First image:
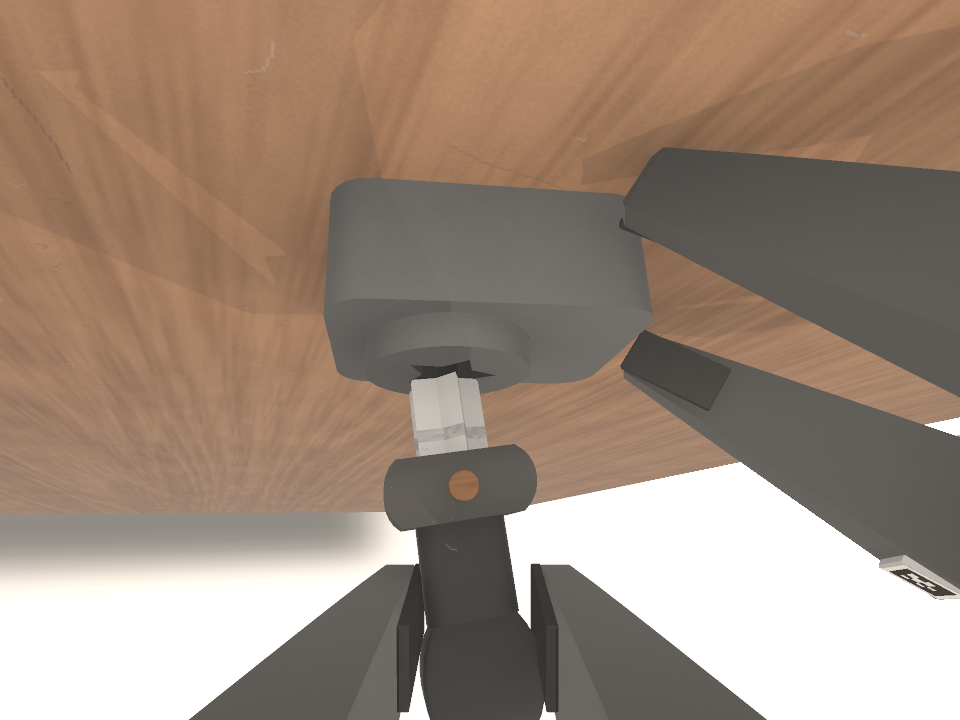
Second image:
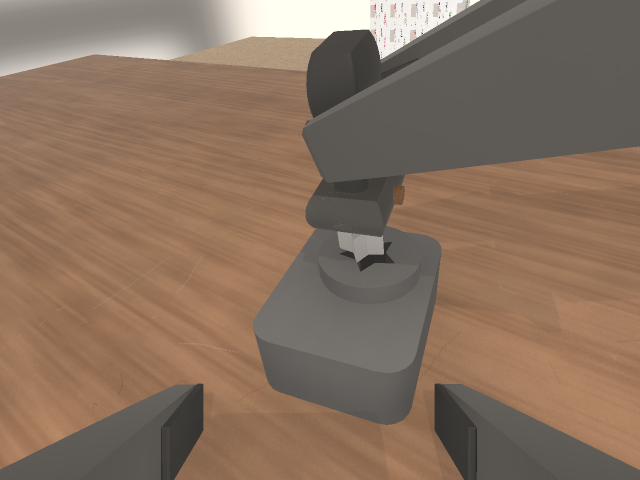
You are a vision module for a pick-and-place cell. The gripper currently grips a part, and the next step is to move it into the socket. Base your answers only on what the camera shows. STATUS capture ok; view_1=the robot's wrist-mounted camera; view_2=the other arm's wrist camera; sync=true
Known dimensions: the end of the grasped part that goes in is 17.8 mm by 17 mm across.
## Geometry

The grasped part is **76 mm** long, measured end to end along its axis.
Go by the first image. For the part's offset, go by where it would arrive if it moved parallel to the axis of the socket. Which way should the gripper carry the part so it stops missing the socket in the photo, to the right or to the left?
It should carry it to the right.
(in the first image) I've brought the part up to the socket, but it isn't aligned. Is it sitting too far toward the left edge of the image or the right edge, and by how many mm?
The left edge, 2.0 mm
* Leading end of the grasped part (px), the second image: [363, 246]
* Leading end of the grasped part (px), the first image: [440, 382]
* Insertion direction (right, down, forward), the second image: [0.09, 0.81, 0.58]
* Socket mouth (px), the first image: [448, 374]
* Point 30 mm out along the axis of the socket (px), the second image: [367, 184]
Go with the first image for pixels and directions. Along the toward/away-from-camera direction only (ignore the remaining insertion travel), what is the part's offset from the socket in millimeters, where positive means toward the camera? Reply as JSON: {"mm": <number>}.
{"mm": -2.5}
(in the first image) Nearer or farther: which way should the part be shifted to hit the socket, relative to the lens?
Nearer
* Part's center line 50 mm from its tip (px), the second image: [351, 129]
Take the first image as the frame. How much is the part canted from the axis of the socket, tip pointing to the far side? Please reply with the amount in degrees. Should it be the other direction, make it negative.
-2
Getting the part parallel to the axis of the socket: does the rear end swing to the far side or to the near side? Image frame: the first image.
Near side
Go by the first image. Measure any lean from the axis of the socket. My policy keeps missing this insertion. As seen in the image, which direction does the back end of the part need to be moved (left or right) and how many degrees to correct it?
Left, 7 degrees
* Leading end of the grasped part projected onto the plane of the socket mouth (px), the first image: [440, 377]
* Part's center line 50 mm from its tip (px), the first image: [470, 598]
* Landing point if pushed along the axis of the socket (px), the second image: [363, 249]
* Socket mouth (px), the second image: [369, 252]
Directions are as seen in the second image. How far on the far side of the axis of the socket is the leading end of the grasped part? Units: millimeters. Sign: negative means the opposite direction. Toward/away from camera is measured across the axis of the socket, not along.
2.5
